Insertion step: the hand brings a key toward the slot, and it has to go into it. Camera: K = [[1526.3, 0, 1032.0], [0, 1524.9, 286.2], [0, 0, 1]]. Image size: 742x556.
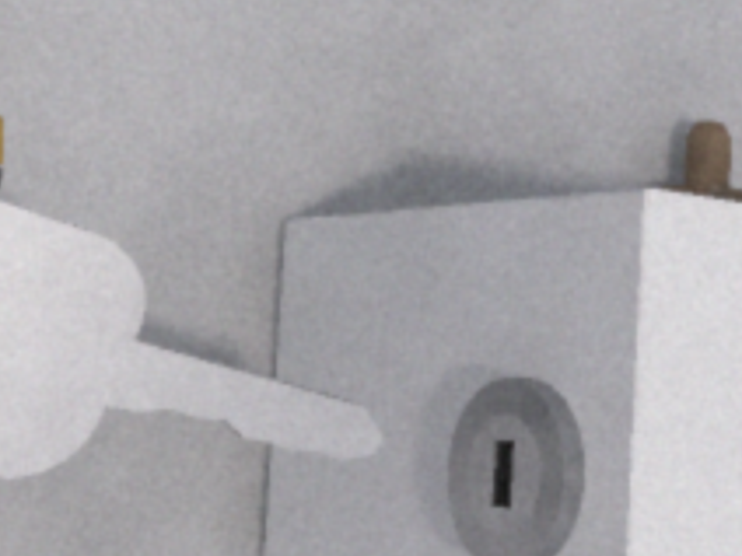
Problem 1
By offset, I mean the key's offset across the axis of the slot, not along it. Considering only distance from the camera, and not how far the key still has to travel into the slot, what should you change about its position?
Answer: Move it closer to the camera

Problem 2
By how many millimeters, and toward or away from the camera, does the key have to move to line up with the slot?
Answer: 6.4 mm toward the camera.

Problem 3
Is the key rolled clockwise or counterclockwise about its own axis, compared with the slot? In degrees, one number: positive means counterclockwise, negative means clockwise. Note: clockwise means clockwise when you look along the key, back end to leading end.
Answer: -12

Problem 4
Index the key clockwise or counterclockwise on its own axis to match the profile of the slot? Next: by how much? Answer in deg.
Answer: Counterclockwise, 12°

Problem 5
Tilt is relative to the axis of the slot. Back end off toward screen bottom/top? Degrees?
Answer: Toward screen top, 15°

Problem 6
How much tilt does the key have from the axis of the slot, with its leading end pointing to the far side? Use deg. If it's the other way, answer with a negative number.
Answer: -1
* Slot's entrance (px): [503, 474]
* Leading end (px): [372, 441]
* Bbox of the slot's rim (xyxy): [492, 440, 514, 508]
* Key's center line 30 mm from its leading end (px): [52, 354]
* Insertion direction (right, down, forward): [0.59, 0.08, 0.81]
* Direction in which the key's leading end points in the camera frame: [0.59, 0.32, 0.74]
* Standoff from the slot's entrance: 10.6 mm
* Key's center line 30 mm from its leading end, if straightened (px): [37, 444]
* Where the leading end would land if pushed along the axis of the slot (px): [466, 441]
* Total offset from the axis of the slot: 7.3 mm
